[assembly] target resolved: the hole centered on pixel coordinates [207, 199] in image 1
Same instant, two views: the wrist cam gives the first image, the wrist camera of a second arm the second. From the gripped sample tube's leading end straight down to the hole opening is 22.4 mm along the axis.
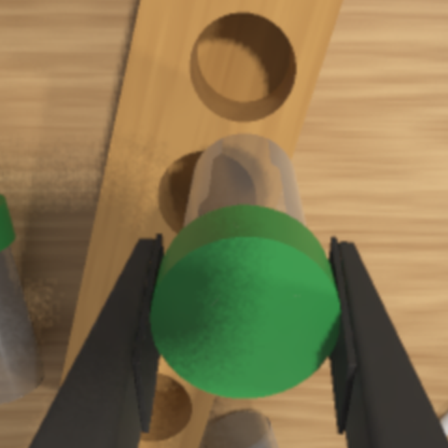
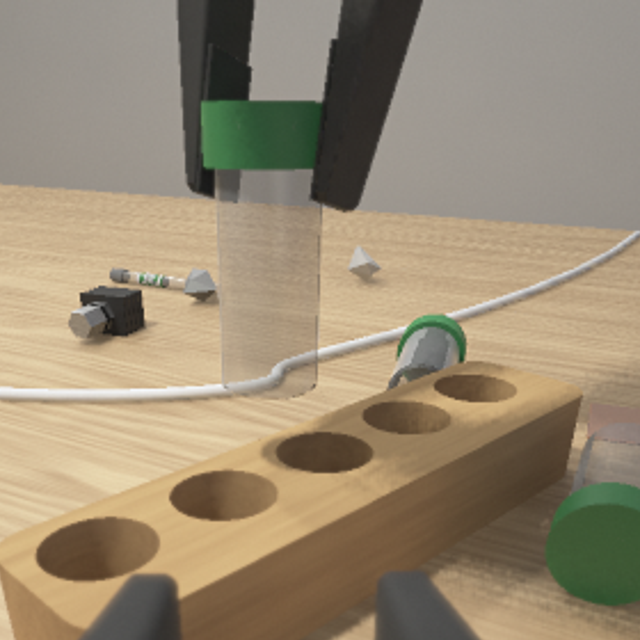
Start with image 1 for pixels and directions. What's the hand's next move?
Swing the gripped sample tube's back end 2° toward the viewer, pivoting on its tip. Move the gripped sample tube 9.8 mm to the left and 13.8 mm away from the viewer. Then push it straight in.
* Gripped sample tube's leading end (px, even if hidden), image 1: [244, 182]
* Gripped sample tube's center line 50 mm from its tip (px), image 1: [245, 271]
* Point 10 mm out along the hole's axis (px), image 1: [204, 210]
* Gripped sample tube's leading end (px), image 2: [269, 386]
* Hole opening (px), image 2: [324, 451]
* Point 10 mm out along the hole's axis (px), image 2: [325, 420]
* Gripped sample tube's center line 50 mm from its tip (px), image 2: [269, 189]
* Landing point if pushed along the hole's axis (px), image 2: [270, 458]
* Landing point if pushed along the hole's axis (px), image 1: [245, 158]
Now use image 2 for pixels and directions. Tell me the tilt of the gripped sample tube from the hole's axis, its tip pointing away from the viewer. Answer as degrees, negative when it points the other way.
-2
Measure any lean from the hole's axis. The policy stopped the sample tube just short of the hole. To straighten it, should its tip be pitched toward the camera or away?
Its tip should be pitched away from the camera.
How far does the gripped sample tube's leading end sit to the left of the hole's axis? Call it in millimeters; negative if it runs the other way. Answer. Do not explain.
+16.1
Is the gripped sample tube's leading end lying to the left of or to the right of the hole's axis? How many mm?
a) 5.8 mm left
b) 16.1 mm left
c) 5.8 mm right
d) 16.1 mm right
b
